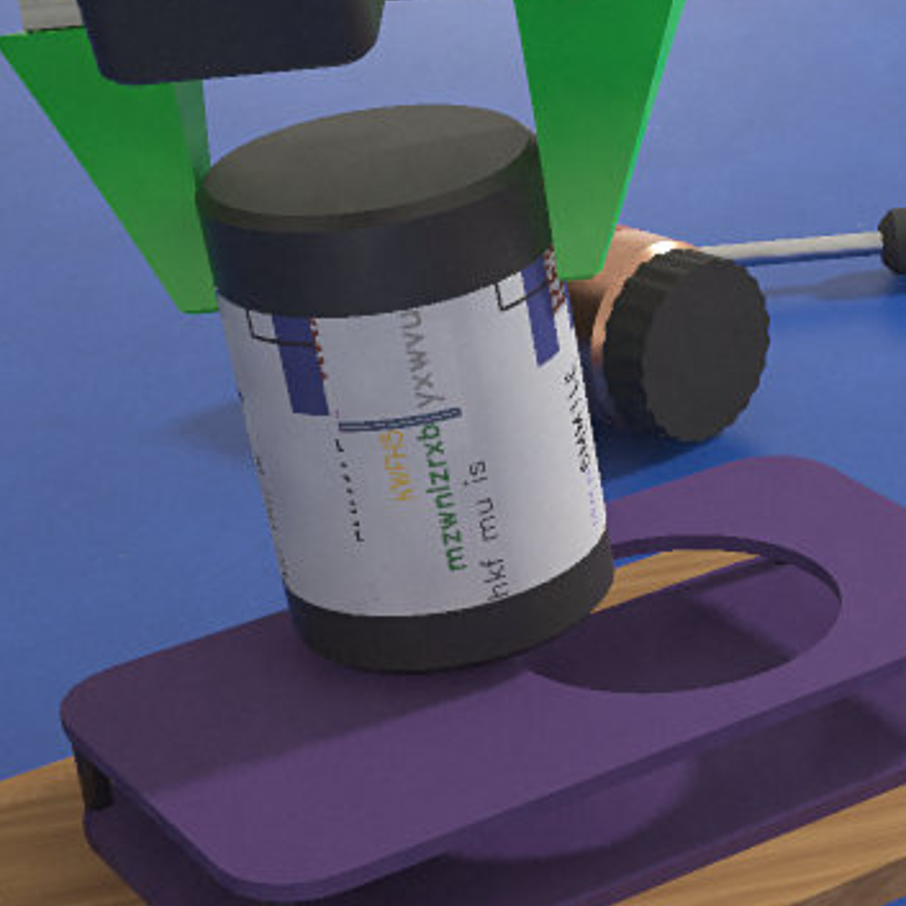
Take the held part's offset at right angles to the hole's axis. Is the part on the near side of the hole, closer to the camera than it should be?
No

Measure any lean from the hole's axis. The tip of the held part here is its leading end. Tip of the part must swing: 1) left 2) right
1

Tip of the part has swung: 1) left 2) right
2

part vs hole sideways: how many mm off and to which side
36.4 mm, left

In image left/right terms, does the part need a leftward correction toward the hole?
No
